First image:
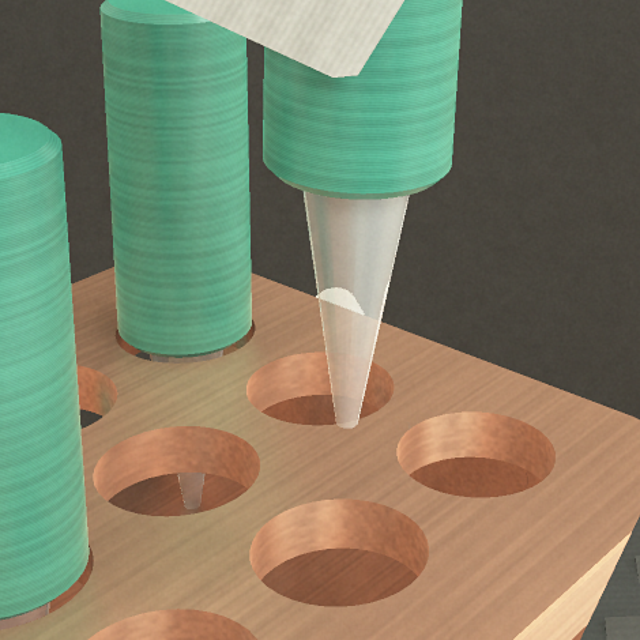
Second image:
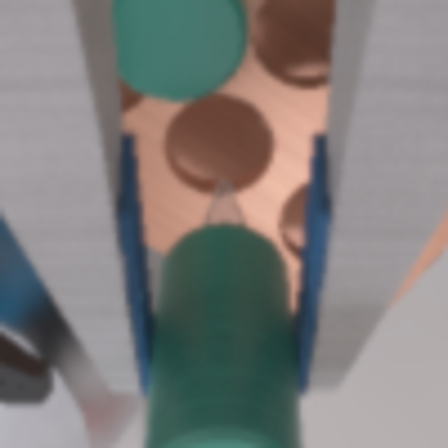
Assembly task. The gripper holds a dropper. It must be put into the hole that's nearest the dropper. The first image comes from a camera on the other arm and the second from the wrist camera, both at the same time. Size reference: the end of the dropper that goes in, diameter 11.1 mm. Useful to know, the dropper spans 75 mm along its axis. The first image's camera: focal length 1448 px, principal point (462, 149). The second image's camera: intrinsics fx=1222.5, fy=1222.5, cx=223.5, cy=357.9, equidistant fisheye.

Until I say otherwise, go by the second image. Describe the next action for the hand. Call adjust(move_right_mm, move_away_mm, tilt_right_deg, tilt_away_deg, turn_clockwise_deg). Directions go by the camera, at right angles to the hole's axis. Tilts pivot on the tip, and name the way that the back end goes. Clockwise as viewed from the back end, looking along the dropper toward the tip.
adjust(-0.9, -0.6, 0, -2, 0)
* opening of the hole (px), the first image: (339, 549)
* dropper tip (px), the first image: (346, 422)
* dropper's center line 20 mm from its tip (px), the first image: (354, 245)
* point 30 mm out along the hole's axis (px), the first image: (340, 293)
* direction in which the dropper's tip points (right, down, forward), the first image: [-0.06, 0.94, 0.34]
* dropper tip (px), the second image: (224, 185)
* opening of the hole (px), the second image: (219, 146)
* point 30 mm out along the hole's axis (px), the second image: (218, 224)
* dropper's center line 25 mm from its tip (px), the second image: (224, 264)
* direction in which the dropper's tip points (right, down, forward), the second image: [0.00, -0.57, 0.82]
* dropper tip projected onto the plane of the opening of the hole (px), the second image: (224, 149)
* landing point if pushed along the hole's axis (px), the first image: (346, 544)
